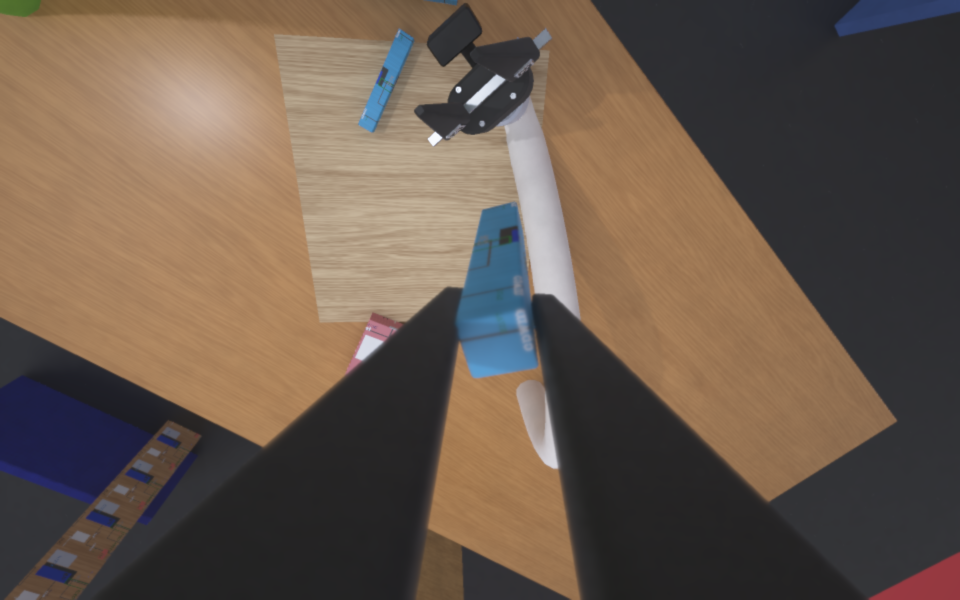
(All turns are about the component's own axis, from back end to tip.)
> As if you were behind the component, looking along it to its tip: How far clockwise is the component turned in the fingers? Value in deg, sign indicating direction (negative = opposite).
-18

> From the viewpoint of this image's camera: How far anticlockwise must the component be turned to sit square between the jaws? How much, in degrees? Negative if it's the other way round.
-18
